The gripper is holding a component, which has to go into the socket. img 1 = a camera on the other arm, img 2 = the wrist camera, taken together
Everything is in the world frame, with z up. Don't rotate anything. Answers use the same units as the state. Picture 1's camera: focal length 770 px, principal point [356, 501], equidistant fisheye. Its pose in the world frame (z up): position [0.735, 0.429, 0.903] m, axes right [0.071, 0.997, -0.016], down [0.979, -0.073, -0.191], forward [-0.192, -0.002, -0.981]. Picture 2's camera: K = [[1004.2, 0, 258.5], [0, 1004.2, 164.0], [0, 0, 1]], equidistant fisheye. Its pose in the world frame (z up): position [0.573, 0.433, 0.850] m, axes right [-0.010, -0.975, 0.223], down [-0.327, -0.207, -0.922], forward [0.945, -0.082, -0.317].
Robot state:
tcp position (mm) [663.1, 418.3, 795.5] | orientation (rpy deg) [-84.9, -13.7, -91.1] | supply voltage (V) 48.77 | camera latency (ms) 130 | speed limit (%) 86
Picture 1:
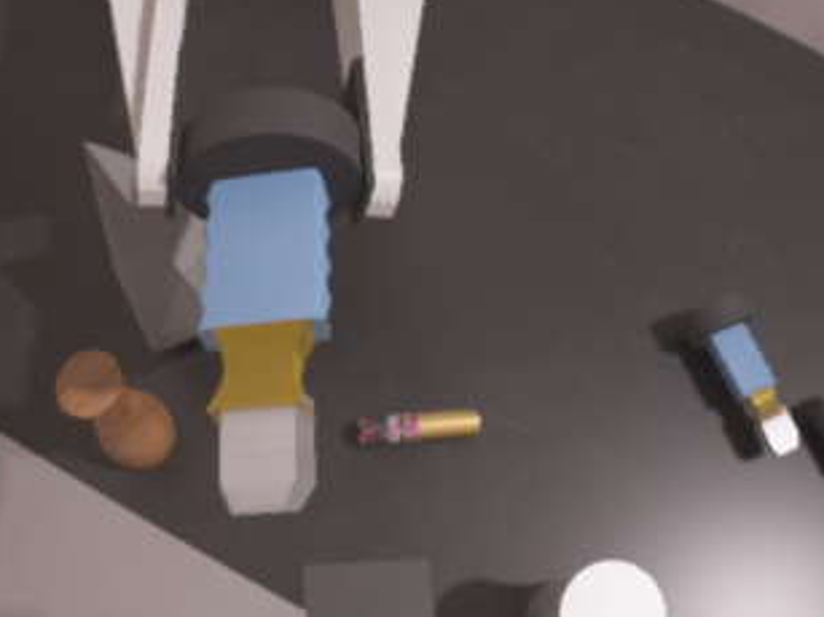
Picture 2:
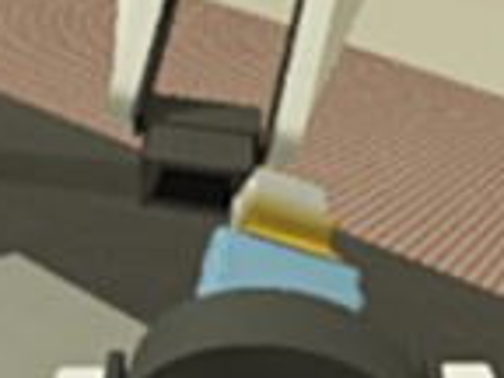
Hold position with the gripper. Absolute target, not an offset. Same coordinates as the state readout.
[663.1, 418.3, 795.5]
